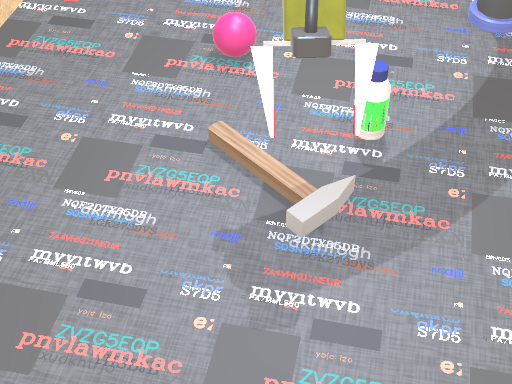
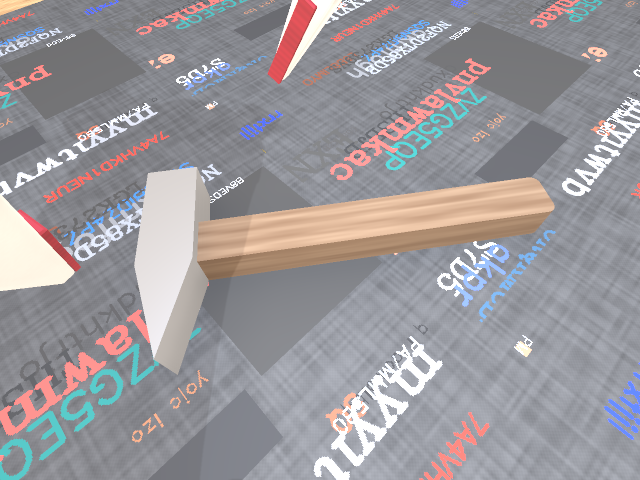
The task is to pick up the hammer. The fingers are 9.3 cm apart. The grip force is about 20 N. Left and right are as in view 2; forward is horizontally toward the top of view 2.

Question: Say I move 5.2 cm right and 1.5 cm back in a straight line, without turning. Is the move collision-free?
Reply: Yes.
